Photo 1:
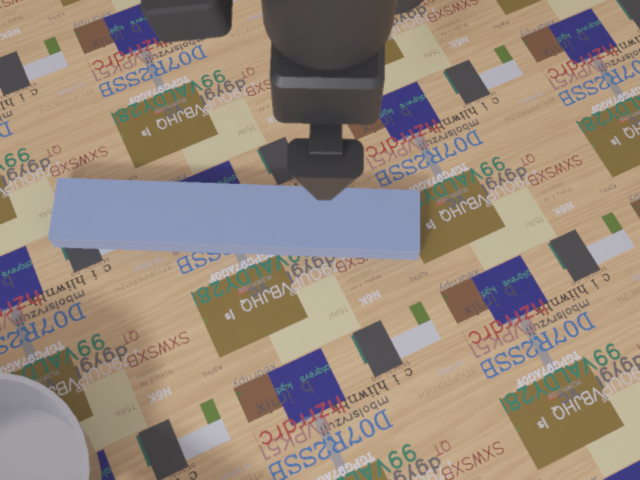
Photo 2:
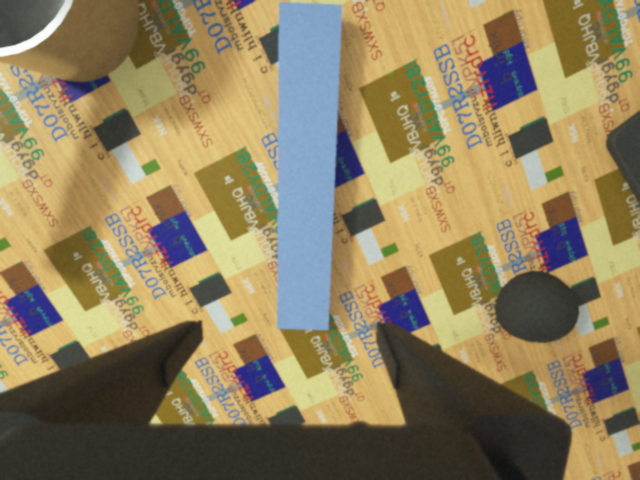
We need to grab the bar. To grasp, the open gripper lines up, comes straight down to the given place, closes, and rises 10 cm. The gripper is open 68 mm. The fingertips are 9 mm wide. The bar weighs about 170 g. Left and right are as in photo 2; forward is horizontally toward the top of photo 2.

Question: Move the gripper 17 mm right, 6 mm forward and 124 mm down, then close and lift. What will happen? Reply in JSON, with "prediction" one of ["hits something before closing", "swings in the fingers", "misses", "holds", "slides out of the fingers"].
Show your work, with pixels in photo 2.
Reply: Open fingertips: (282, 247) and (365, 248)
Their height above the table: 14 mm
Way in: a finger hits the bar at (281, 243).
Answer: {"prediction": "hits something before closing"}

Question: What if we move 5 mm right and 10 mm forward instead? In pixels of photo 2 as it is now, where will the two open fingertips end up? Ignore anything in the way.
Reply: (213, 305) and (389, 307)

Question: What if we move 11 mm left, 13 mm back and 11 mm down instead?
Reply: (189, 344) and (344, 345)

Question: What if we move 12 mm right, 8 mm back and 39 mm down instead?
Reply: (256, 306) and (383, 307)

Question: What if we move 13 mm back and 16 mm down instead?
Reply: (219, 337) and (367, 338)
